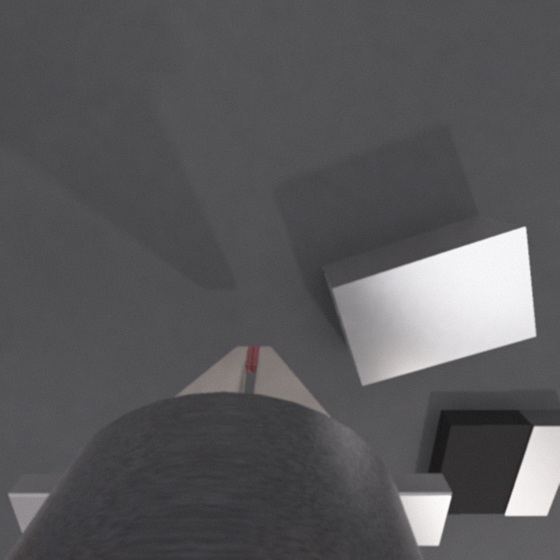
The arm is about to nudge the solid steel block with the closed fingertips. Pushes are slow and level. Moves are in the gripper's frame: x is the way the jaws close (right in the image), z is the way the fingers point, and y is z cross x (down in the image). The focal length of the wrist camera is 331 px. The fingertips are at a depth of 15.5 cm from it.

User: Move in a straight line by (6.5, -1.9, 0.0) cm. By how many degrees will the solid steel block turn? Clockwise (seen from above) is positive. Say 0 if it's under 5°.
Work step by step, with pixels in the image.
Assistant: The push goes from (254, 349) to (399, 312).
In the image, it goes mostly right.
The center of mass is at (421, 298). Projected to the push's height, it's at (426, 303).
The push's line passes through the center of mass.
Pushing right, through the center of mass, slides it with almost no turn.
Answer: 0

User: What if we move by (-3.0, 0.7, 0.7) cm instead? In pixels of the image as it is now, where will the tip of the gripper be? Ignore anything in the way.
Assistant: (194, 354)
